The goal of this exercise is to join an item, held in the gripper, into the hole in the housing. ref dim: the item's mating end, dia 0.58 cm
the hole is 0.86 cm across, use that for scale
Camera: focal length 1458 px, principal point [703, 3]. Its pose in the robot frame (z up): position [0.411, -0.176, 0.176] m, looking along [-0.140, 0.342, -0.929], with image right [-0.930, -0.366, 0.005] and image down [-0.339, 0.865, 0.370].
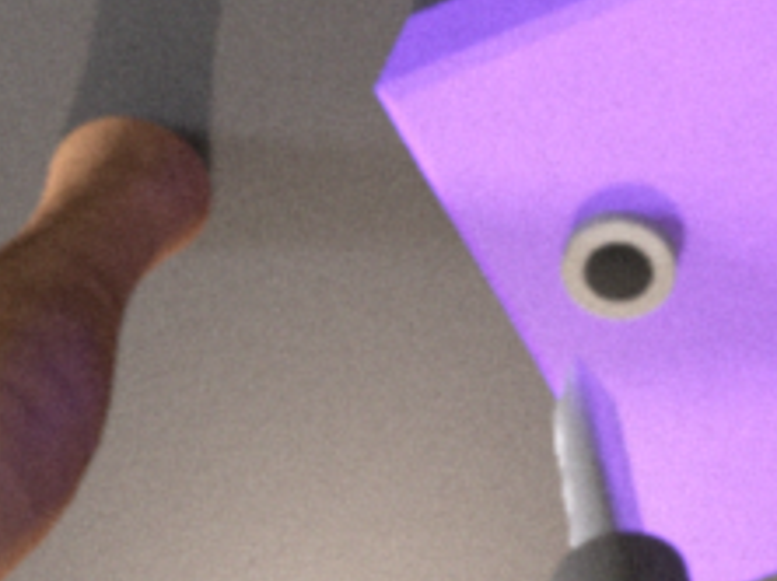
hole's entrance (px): [618, 272]
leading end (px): [576, 359]
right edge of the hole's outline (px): [654, 276]
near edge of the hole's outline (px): [622, 241]
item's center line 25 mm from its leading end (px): [610, 543]
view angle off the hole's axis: 32°
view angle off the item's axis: 35°
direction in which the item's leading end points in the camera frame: [-0.19, -0.35, 0.92]
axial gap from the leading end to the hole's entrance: 34.3 mm
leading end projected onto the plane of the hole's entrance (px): [598, 182]
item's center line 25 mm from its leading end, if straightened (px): [551, 551]
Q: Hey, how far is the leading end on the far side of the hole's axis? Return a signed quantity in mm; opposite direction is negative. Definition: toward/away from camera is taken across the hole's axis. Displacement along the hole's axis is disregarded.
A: -11.7
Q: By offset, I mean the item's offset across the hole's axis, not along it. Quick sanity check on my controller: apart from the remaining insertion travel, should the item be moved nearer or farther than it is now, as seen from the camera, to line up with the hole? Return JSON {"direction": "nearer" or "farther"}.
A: {"direction": "farther"}
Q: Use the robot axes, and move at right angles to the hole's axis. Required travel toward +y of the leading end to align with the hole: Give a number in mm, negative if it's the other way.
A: 10.5
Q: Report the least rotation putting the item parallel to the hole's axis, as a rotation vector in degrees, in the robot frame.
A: [-5, 10, 0]
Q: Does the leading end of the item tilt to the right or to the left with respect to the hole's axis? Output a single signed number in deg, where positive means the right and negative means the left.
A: -10
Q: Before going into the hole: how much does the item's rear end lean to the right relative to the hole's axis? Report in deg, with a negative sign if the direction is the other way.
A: 10
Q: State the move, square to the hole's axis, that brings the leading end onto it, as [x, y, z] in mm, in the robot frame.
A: [-6.3, 10.5, 0.0]
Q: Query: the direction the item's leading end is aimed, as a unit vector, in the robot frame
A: [0.17, 0.08, -0.98]
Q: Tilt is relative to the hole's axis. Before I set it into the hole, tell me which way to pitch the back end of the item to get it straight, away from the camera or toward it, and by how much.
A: Away from the camera by 2°
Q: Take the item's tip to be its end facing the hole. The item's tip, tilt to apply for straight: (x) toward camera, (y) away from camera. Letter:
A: x
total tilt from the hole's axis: 11°
